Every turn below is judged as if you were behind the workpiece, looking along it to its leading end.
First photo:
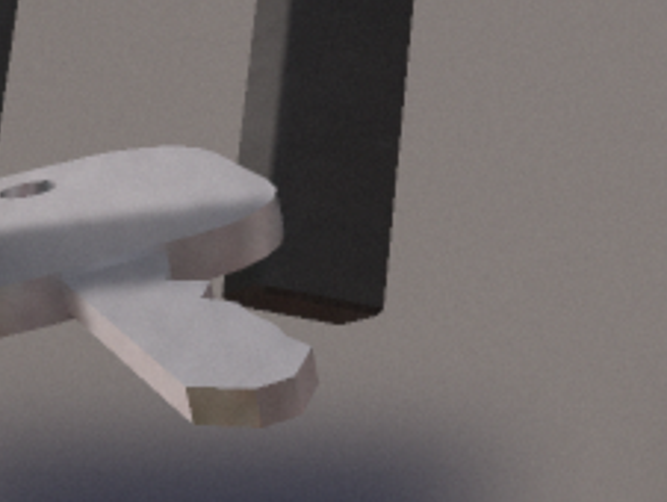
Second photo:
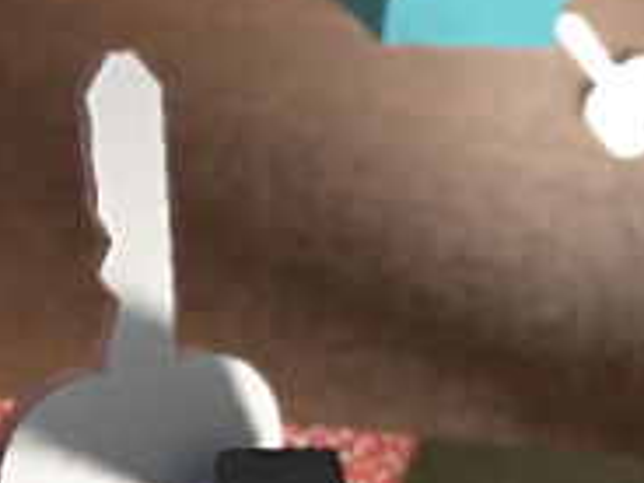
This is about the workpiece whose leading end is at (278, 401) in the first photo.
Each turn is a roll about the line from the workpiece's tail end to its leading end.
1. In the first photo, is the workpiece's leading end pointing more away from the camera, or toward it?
toward
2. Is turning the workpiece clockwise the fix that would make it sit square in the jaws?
no
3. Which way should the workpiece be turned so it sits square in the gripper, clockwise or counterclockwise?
counterclockwise
